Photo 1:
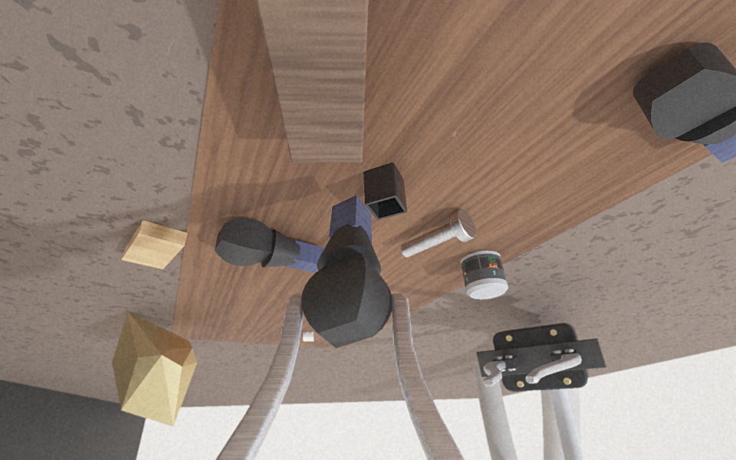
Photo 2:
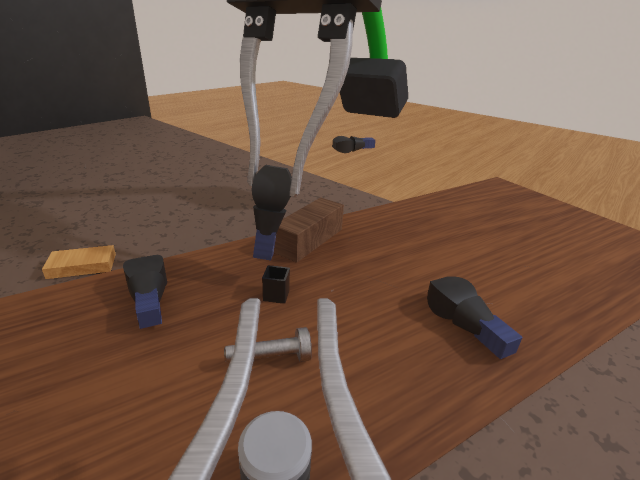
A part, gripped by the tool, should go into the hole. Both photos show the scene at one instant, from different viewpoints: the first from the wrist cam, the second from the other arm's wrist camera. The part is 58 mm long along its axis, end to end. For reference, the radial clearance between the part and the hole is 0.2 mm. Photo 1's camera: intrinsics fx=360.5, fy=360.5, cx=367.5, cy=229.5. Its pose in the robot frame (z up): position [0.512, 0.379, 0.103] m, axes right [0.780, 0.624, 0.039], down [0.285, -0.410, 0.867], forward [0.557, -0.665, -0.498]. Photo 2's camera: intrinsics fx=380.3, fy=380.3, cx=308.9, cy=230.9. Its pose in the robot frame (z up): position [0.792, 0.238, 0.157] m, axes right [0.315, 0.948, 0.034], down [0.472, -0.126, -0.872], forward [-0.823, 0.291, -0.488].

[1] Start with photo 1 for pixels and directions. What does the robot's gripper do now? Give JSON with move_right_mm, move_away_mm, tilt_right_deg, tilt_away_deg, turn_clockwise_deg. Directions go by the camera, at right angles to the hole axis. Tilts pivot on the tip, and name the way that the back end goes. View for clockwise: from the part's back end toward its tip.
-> {"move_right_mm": 14.5, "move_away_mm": 6.0, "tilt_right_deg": 2, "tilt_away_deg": 18, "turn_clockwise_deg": 6}
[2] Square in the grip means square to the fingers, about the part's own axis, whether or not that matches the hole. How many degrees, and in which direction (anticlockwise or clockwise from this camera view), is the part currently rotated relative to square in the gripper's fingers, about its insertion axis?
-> 30°, anticlockwise
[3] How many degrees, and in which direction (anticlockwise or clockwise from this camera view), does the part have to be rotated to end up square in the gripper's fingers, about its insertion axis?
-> 30°, clockwise
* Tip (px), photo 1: (352, 209)
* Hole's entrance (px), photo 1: (386, 208)
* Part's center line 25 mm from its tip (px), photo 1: (349, 253)
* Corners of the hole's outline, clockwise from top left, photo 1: (367, 205), (394, 197), (404, 211), (378, 218)
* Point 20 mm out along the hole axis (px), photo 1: (389, 249)
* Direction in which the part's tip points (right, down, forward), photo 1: [0.00, -0.68, 0.74]
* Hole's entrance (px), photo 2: (276, 272)
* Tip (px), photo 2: (263, 256)
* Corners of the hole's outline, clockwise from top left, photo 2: (269, 266), (287, 268), (283, 279), (264, 277)
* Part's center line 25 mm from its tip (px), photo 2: (268, 219)
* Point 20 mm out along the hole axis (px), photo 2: (275, 245)
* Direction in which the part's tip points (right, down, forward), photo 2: [-0.16, 0.96, 0.22]
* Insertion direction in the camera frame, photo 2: [-0.03, 0.87, 0.49]
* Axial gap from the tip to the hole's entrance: 3.7 mm
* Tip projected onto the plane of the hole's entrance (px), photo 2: (263, 261)
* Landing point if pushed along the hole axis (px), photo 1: (351, 202)
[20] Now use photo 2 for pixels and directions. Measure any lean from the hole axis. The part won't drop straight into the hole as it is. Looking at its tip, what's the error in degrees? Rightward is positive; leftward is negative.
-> -9°
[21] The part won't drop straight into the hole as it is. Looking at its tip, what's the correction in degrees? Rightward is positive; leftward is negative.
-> +9°
